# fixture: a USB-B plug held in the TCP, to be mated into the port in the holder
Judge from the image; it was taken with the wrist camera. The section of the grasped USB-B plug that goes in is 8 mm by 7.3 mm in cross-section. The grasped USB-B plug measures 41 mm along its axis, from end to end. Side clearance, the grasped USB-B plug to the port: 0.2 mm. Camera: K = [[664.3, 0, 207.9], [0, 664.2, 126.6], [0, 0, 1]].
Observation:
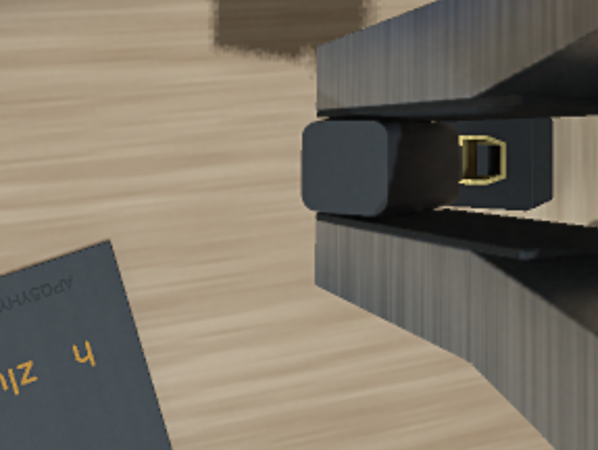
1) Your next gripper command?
It's lined up and straight, so guide it straight in.
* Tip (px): (440, 162)
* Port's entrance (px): (481, 159)
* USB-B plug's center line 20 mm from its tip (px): (401, 164)
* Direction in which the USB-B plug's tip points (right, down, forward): [0.57, 0.03, 0.82]
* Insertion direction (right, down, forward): [0.57, 0.03, 0.82]
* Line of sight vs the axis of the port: 12°
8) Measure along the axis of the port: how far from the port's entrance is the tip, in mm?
Unclear when looking along the axis: about 26 to 41 mm. A look from the side would settle it.
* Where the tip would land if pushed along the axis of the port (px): (481, 160)
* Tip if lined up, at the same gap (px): (440, 162)
